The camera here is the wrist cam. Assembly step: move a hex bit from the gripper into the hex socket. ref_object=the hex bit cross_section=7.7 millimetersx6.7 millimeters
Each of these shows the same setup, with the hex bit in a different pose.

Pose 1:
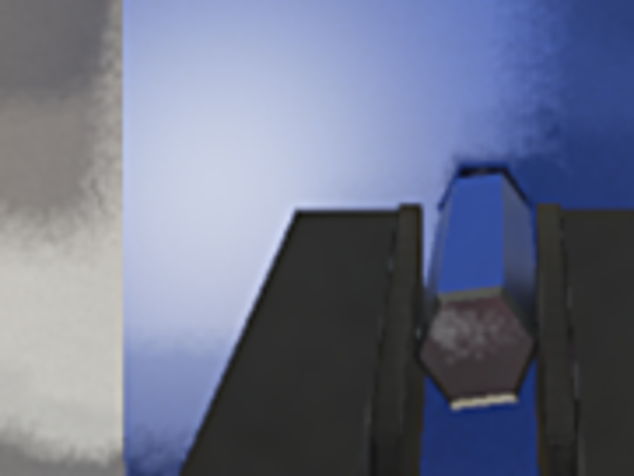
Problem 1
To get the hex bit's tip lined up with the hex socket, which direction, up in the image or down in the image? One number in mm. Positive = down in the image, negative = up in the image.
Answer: 0.0
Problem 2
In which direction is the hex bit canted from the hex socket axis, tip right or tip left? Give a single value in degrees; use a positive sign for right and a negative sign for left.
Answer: 0
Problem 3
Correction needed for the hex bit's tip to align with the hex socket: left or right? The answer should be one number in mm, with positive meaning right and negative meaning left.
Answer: 0.0
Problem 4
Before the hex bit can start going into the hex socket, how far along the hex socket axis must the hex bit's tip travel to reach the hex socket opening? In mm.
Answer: Unclear when looking along the axis: roughly 9 to 24 mm. A look from the side would settle it.

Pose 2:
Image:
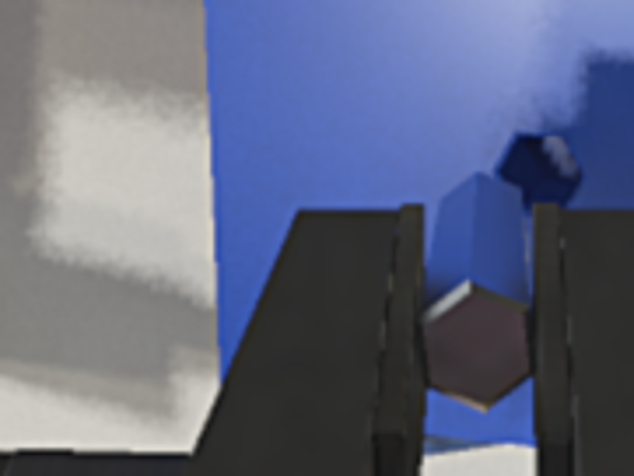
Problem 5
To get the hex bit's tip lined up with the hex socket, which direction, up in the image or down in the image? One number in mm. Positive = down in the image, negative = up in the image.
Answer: 0.0
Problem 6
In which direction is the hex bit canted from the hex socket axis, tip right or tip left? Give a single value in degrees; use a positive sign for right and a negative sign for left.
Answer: -17
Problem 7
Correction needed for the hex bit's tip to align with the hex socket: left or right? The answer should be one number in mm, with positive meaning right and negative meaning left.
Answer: 1.5
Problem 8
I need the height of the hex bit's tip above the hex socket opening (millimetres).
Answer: 11.7

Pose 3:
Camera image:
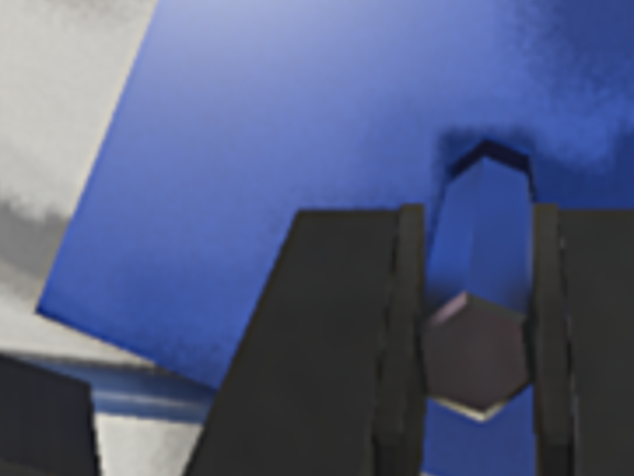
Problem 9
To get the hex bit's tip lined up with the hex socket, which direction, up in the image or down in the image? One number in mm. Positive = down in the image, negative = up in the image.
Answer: 0.0
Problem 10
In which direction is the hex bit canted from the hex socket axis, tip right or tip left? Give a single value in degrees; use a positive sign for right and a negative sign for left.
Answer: 0
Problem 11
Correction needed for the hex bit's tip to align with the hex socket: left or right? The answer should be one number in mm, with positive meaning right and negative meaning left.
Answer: 0.0
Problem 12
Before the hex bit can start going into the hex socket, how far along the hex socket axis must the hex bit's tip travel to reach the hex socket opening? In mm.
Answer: Unclear when looking along the axis: roughly 3 to 17 mm. A look from the side would settle it.

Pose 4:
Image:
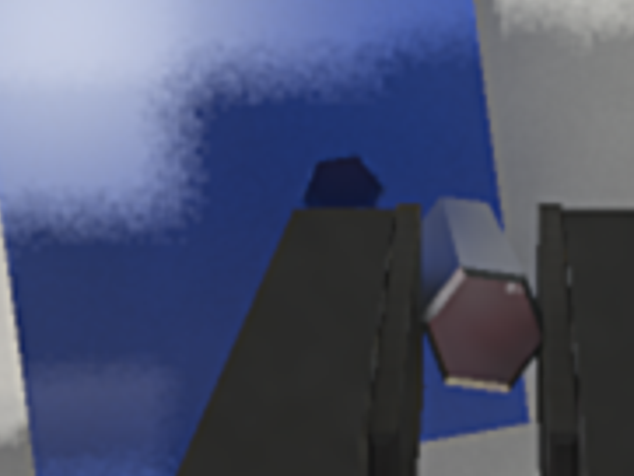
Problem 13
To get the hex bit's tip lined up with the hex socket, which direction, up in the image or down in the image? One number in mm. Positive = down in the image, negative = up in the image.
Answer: 1.2
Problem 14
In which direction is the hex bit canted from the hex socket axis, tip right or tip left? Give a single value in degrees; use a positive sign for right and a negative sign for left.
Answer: 2
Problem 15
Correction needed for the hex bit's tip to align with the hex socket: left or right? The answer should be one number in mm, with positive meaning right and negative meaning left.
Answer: -9.4
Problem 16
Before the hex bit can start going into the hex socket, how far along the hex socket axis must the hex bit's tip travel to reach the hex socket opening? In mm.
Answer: Unclear when looking along the axis: roughly 23 to 39 mm. A look from the side would settle it.

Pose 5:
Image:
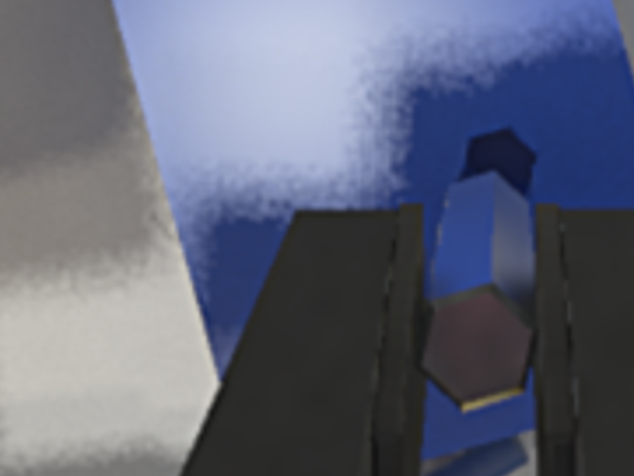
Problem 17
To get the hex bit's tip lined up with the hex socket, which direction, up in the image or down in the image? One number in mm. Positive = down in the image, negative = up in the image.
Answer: 0.0
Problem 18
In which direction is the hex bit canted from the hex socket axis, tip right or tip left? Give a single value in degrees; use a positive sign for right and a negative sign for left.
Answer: -3
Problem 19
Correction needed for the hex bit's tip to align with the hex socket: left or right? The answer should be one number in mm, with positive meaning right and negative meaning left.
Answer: 0.0
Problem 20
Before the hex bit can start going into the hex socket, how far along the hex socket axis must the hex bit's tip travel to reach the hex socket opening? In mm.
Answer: Unclear when looking along the axis: roughly 22 to 38 mm. A look from the side would settle it.

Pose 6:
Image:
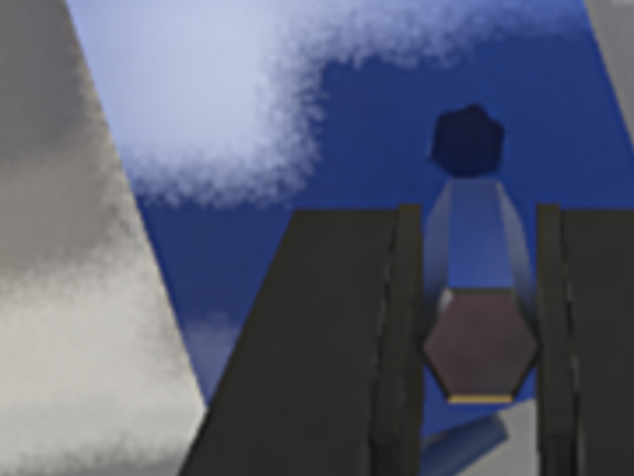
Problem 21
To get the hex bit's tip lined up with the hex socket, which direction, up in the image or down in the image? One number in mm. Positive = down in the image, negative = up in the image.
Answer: -2.4
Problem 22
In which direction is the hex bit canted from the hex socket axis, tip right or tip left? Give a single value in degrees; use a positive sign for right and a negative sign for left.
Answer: -1
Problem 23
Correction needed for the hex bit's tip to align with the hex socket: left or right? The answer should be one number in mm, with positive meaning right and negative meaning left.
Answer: -0.8
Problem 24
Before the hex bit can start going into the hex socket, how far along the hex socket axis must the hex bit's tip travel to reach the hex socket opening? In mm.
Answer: Unclear when looking along the axis: roughly 21 to 37 mm. A look from the side would settle it.

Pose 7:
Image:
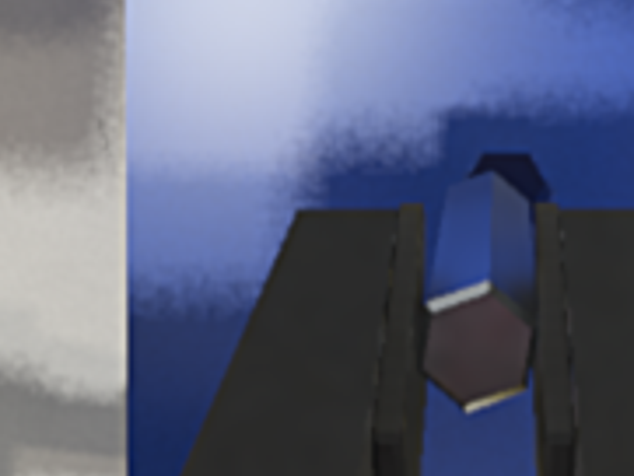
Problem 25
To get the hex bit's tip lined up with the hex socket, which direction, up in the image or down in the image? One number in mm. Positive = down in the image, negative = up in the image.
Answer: -0.6
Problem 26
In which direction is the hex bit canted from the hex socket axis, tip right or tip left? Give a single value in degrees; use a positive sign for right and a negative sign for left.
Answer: -1
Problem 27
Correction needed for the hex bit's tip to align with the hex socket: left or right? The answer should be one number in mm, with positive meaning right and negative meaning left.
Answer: 1.7
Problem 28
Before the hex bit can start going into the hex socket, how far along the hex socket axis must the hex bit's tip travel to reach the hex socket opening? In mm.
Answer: Unclear when looking along the axis: roughly 3 to 16 mm. A look from the side would settle it.

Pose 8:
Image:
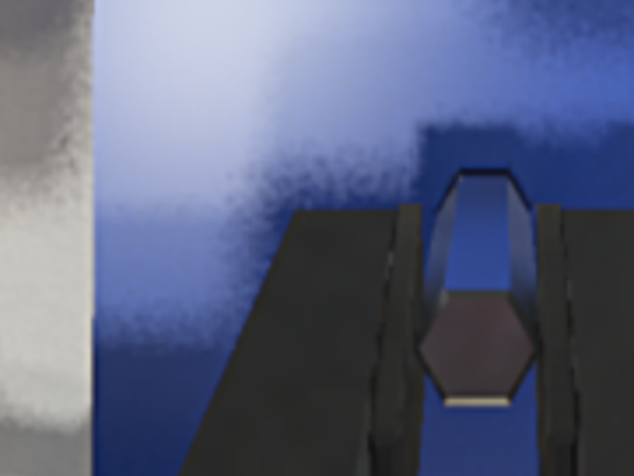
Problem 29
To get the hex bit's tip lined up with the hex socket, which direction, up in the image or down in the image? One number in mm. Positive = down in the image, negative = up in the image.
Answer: 0.0
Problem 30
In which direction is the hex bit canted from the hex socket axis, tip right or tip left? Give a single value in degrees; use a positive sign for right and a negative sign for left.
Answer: 0
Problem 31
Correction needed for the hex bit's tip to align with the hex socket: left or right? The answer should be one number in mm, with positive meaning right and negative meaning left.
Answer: 0.0
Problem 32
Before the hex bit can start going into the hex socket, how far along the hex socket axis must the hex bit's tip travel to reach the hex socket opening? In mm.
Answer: Unclear when looking along the axis: roughly 0 to 13 mm. A look from the side would settle it.
